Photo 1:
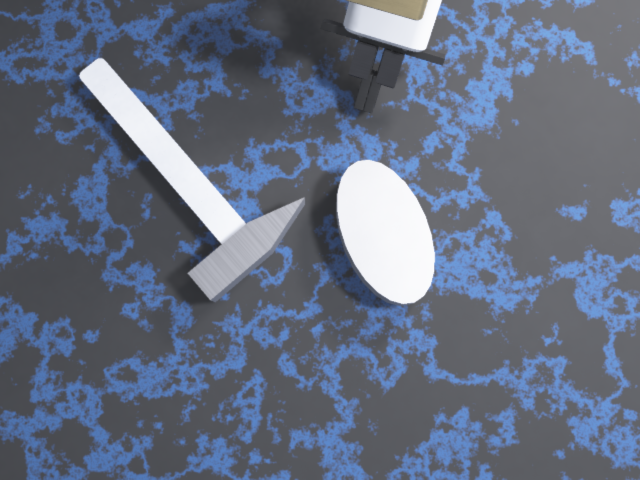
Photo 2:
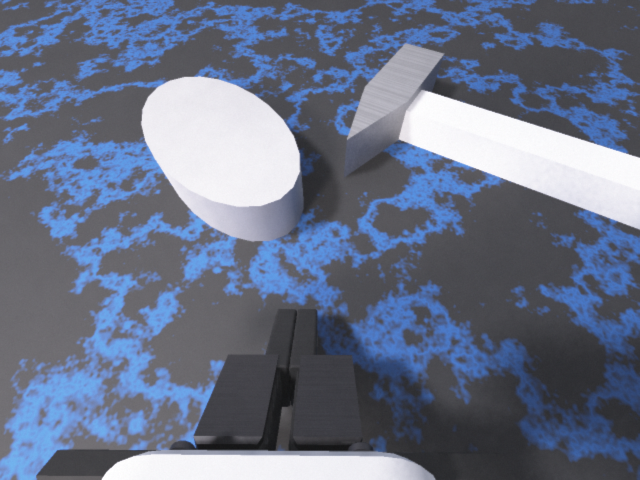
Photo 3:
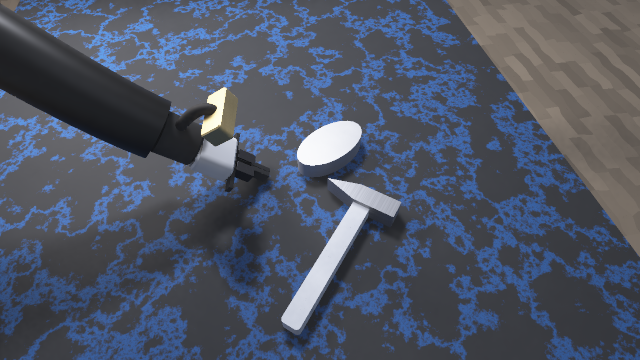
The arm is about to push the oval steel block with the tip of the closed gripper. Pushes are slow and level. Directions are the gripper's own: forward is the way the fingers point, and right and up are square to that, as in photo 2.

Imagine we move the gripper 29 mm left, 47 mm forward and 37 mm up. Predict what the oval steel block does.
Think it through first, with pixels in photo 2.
The push goes from (297, 326) to (245, 203).
In photo 2, it goes mostly up.
The center of mass is at (223, 151). Projected to the push's height, it's at (226, 158).
The push's line passes through the center of mass.
Pushing up, through the center of mass, slides it with almost no turn.
Answer: It slides along with almost no turn.
